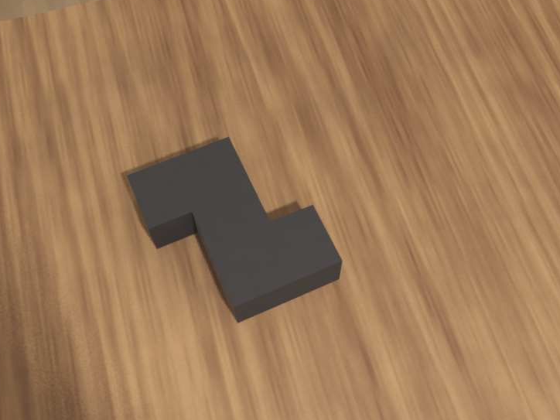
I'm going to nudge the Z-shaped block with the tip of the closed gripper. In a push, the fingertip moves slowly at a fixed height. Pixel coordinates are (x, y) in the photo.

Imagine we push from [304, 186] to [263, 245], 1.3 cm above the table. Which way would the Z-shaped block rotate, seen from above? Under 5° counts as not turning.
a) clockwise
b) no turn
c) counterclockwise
a
